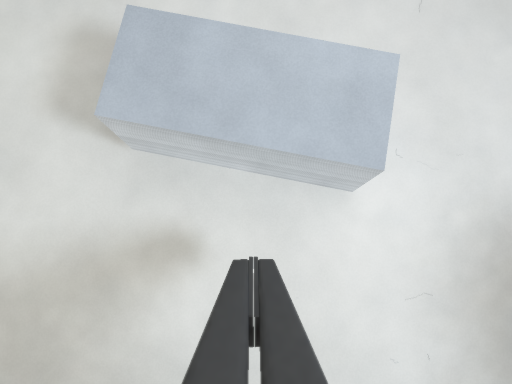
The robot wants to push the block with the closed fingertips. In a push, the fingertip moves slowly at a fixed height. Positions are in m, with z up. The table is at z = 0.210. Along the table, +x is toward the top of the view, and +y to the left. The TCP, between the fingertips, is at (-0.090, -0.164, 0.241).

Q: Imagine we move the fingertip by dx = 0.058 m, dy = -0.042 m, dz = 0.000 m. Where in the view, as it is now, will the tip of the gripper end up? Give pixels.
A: (358, 124)

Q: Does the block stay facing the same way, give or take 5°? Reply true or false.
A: false

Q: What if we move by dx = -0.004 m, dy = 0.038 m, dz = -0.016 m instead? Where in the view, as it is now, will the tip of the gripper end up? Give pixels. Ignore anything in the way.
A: (162, 278)
